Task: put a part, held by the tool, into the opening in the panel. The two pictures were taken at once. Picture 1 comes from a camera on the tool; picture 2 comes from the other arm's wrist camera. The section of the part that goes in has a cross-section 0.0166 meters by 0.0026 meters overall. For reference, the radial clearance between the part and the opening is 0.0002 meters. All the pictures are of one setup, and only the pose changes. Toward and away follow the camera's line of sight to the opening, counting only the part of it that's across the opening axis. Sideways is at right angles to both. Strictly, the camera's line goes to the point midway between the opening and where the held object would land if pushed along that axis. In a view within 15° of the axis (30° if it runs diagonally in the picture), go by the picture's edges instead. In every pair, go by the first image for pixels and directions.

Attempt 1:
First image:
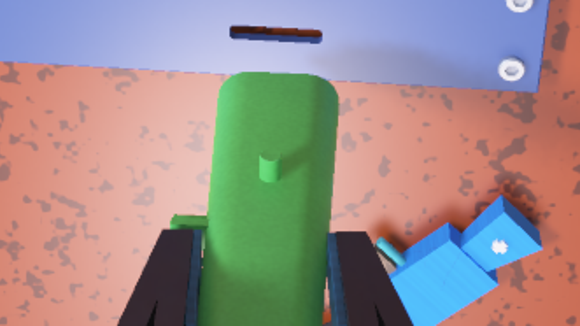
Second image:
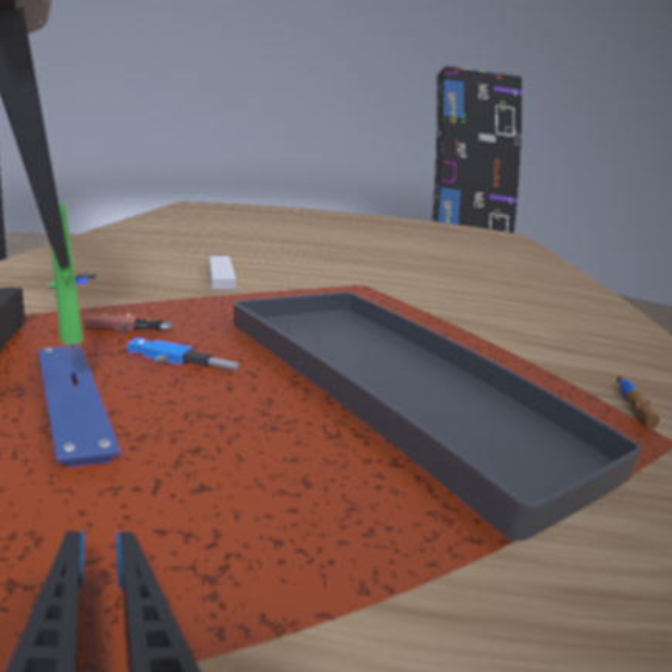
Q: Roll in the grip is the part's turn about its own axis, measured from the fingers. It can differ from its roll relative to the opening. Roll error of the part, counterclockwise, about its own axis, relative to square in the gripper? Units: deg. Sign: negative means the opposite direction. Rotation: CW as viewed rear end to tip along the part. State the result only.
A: 0
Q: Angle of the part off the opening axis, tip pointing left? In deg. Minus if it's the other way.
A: 1
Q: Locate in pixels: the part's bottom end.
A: (280, 82)
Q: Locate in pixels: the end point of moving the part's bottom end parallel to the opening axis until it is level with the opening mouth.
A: (286, 35)

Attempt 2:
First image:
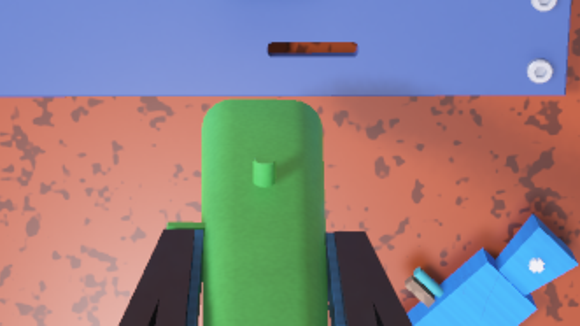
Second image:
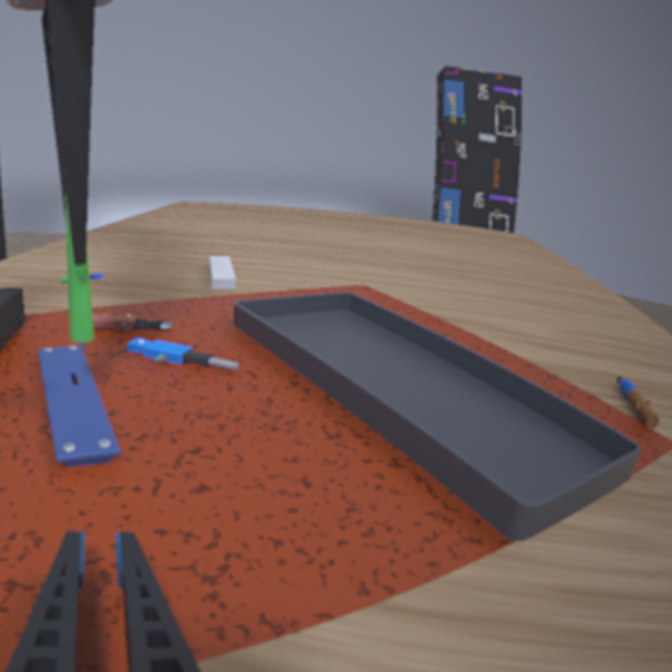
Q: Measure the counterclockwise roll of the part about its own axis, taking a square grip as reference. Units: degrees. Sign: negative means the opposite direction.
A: 0
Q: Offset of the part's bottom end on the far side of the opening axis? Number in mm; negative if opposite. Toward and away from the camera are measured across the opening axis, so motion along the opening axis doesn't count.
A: 3.1
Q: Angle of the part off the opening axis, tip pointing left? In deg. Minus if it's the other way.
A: 0
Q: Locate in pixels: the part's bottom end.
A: (262, 114)
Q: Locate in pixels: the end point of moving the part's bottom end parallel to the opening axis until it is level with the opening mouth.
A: (261, 69)

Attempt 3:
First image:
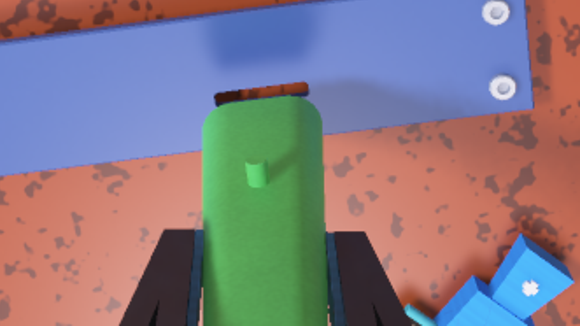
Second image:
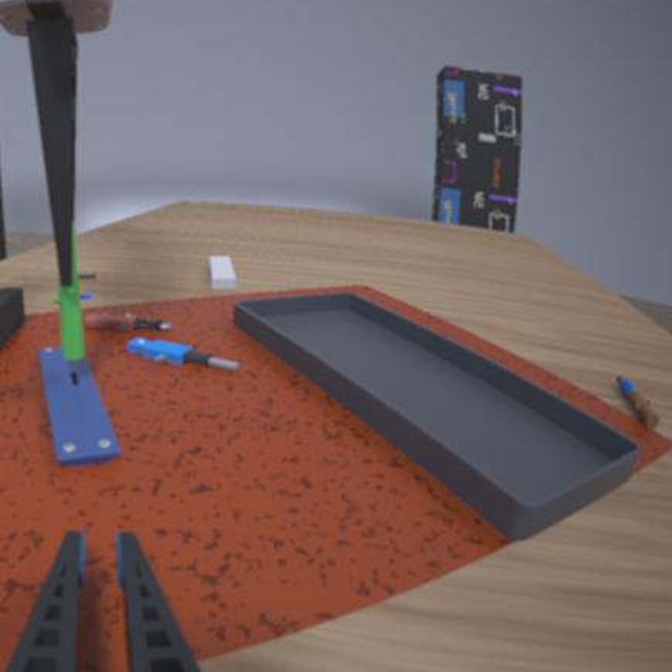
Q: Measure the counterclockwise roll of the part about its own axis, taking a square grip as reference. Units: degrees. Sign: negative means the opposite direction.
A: 9
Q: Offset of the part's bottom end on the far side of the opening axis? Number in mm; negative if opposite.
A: 0.0
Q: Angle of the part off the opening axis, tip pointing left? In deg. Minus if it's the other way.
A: 0
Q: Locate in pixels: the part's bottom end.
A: (262, 114)
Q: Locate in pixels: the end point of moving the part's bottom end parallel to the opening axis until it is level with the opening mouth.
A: (261, 94)

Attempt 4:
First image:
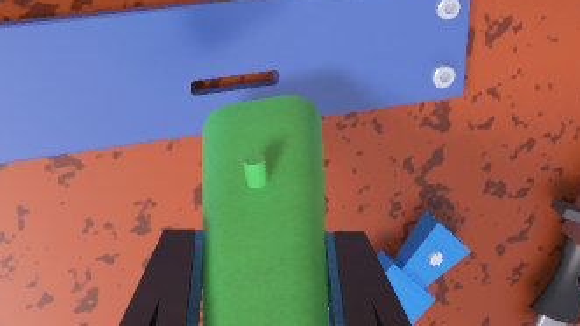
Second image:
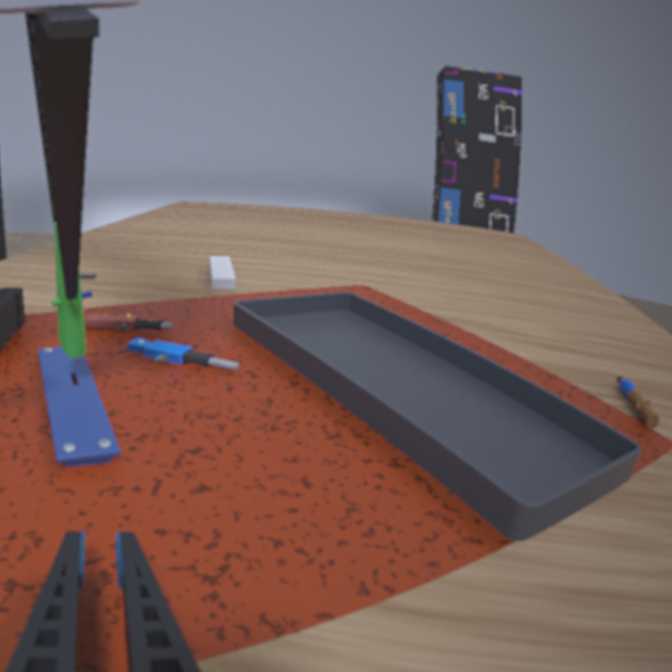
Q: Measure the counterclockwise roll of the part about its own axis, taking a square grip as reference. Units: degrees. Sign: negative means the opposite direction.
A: 11
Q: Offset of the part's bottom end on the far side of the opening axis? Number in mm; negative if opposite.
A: 0.1
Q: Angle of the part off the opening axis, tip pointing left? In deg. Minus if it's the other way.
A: -15
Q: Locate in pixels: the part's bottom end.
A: (262, 114)
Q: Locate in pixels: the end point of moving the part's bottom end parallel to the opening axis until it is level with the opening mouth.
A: (236, 82)

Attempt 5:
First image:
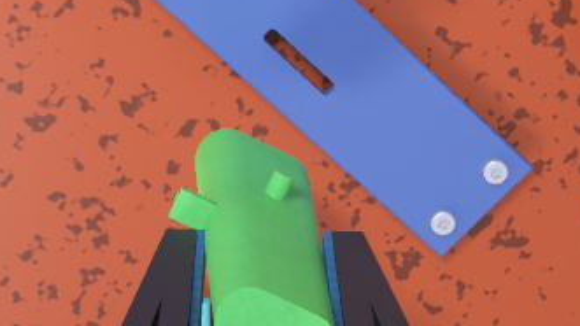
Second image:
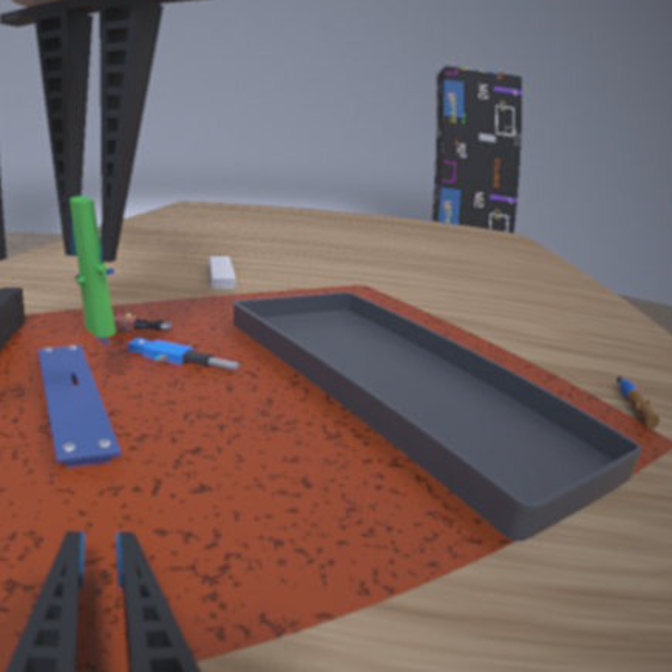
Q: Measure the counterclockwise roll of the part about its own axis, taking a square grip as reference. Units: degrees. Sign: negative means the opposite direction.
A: -25
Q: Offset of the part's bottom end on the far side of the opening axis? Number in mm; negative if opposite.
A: 9.5
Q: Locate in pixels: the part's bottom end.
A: (250, 163)
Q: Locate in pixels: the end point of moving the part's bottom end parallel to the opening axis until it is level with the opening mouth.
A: (246, 121)
